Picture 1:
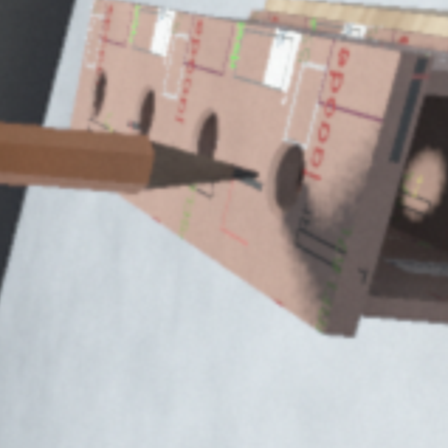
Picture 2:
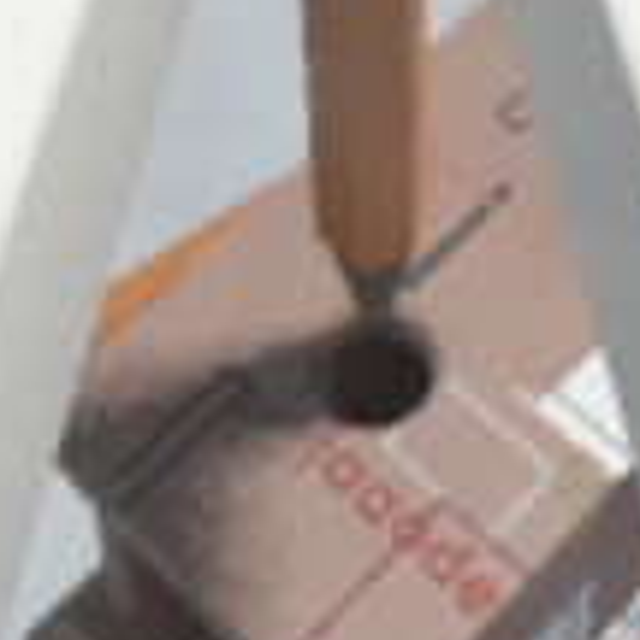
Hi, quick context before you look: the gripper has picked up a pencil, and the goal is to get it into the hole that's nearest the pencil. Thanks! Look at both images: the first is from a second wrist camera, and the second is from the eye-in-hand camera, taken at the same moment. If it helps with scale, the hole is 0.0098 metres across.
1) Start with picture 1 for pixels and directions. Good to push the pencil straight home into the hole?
Yes. It's lined up and straight, so push it straight in.

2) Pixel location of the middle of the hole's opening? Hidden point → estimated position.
(285, 177)

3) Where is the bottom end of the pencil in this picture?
(258, 174)

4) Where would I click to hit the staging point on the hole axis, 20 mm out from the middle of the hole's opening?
(145, 166)

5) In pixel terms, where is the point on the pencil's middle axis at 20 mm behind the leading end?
(119, 163)

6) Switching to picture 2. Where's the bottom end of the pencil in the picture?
(375, 337)

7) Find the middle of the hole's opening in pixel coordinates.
(373, 365)

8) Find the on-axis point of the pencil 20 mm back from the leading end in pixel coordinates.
(370, 194)

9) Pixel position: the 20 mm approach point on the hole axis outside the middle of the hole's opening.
(367, 225)

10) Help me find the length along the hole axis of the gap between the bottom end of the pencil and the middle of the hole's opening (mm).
3.7

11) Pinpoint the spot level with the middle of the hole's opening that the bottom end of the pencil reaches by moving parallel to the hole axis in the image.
(376, 361)

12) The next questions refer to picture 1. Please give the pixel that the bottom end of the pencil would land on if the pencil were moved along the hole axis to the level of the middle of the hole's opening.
(283, 177)

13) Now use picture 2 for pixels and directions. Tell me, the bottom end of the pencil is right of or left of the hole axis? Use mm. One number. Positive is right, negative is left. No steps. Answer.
0.3
